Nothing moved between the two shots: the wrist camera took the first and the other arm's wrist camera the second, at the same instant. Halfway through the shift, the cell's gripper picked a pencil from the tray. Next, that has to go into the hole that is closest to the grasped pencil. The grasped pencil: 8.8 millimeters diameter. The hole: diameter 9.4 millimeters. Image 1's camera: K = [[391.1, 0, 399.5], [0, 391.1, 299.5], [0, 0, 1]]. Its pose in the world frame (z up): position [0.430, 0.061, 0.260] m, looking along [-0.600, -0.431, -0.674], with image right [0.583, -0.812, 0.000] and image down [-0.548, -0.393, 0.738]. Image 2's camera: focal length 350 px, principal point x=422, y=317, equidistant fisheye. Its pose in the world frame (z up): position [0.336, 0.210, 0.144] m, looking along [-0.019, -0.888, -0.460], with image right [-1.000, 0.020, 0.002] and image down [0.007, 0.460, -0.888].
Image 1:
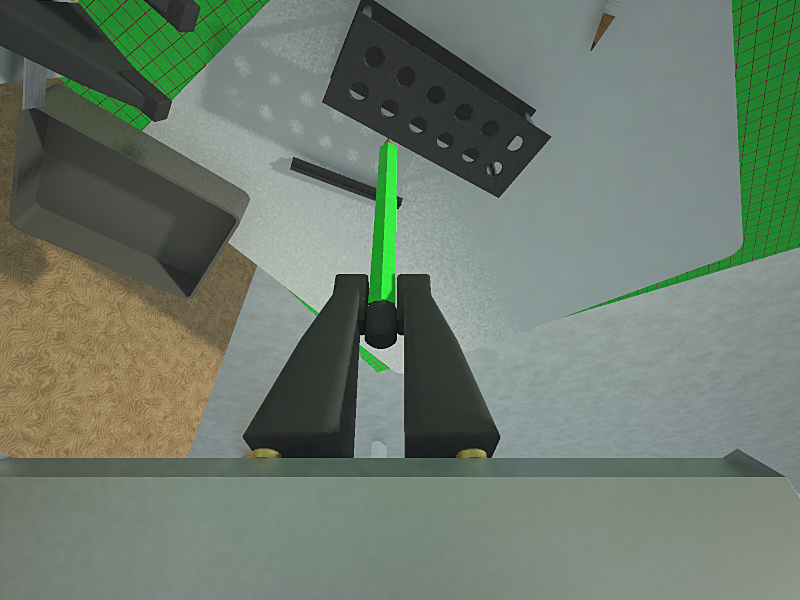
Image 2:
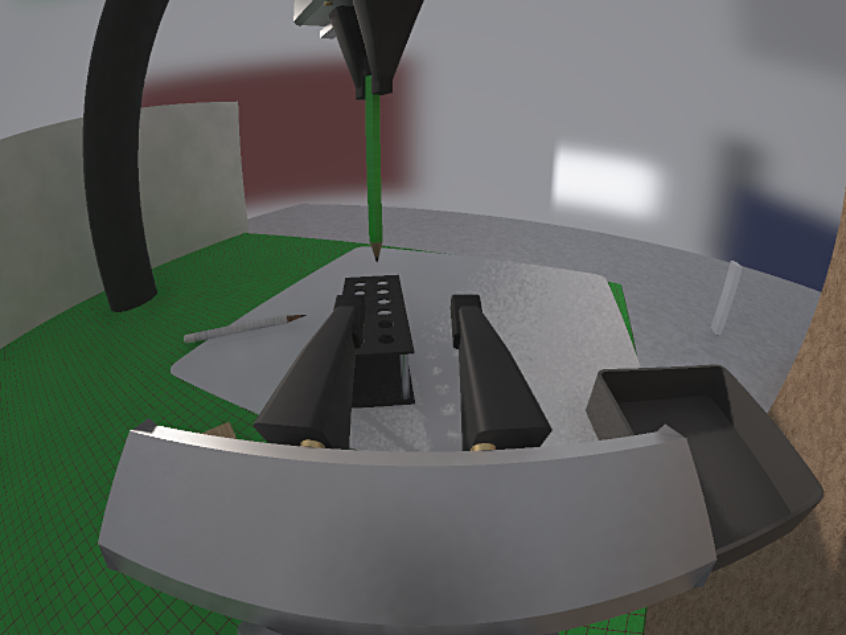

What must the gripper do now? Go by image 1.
Shift the pencil 3.3 mm farther from the camera. Then guide it straight in.
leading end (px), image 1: x=388, y=138
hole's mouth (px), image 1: x=389, y=109
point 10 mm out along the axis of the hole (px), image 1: x=388, y=117
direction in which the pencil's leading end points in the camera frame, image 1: [0.00, -0.74, 0.67]
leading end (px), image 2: x=377, y=262
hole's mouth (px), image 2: x=385, y=324
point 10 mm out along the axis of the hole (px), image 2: x=384, y=310
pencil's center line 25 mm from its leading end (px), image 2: x=375, y=219
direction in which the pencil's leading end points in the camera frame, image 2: [0.00, 0.89, 0.46]
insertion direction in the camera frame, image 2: [0.00, 0.89, 0.46]
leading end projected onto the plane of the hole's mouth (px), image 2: x=380, y=325
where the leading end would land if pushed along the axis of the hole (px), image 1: x=390, y=103
